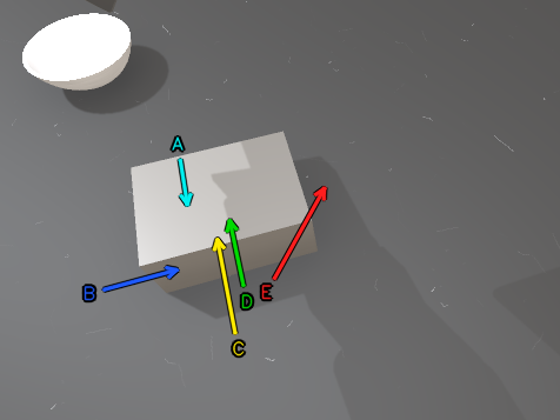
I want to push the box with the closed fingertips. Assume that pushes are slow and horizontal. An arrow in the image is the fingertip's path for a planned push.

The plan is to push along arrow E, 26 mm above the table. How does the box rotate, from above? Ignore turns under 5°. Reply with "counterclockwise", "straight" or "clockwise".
counterclockwise
